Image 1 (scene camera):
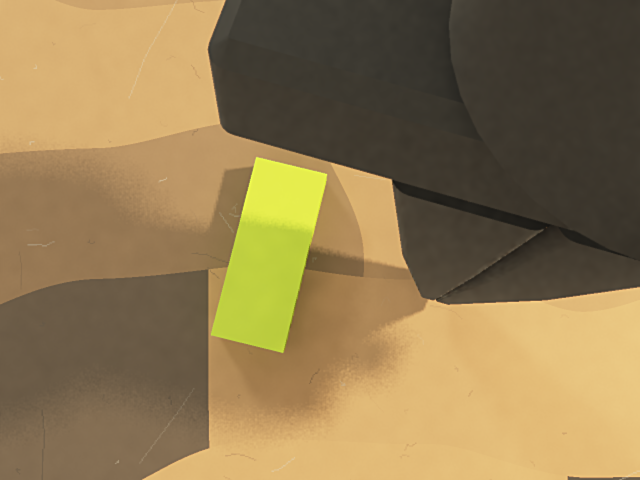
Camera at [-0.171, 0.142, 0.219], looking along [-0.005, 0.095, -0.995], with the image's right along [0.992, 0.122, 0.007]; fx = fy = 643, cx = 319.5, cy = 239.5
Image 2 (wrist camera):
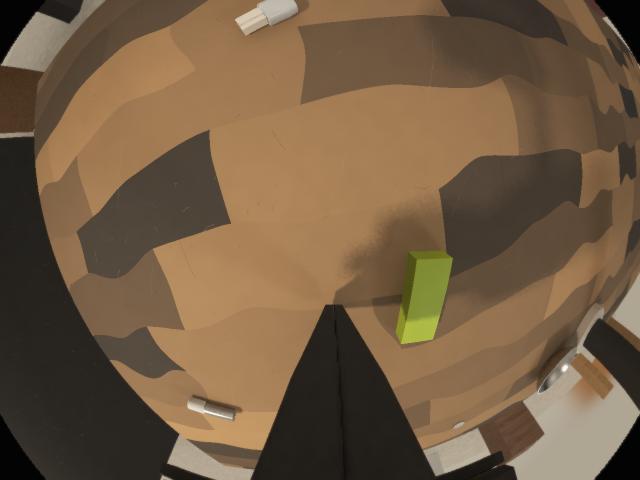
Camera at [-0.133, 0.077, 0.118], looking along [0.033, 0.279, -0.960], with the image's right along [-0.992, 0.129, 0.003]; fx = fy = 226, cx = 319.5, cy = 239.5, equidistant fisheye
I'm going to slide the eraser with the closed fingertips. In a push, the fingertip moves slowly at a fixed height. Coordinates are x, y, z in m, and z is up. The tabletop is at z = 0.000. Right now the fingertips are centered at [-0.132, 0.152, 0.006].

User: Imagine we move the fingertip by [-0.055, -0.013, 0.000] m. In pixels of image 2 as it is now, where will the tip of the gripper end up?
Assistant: [422, 276]

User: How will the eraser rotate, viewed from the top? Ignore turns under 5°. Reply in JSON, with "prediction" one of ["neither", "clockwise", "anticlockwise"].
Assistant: {"prediction": "clockwise"}

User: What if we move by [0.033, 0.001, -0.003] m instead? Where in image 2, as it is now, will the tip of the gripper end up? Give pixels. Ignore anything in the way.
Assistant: [279, 312]
